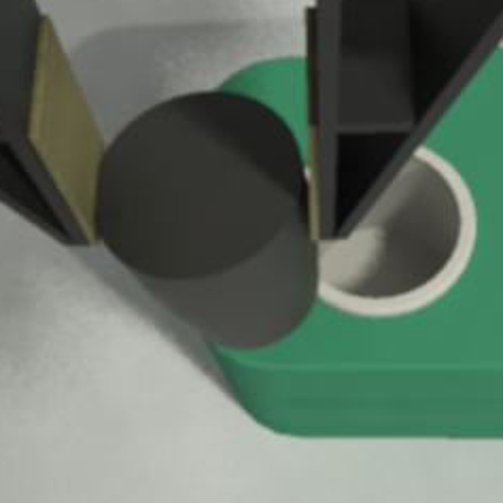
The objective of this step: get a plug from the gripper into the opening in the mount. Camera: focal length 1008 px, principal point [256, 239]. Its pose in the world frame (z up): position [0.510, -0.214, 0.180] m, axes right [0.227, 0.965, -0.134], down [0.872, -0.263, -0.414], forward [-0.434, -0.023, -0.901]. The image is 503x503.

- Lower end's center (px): [250, 284]
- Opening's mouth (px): [376, 220]
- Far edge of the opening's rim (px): [359, 149]
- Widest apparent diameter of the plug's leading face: 140 px
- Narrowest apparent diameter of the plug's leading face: 123 px
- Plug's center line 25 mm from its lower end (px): [195, 182]
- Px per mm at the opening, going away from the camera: 6.9
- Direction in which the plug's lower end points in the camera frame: [0.22, 0.46, 0.86]
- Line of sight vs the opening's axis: 25.6 degrees
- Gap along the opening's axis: 3.7 mm
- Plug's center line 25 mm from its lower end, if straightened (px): [215, 193]
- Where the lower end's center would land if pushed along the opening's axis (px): [254, 295]
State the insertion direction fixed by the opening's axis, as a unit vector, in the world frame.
[0.00, 0.00, -1.00]
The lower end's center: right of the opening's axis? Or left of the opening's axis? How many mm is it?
Left, 17.4 mm
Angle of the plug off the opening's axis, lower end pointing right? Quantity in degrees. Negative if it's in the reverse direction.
4.4
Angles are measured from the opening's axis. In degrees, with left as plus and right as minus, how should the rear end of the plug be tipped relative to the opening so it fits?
-4.4°
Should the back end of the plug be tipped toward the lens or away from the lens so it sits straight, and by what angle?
Toward the lens, 4.2°
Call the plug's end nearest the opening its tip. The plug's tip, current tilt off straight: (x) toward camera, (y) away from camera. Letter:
x
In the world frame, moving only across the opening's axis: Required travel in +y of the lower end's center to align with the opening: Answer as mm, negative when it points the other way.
17.8
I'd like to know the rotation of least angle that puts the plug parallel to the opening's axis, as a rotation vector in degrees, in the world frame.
[-4, 5, 0]
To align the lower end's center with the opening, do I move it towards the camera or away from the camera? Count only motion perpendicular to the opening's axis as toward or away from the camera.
Away
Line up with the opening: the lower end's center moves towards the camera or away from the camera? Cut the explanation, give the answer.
Away
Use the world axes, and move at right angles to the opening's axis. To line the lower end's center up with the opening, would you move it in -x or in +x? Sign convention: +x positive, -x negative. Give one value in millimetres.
-5.6
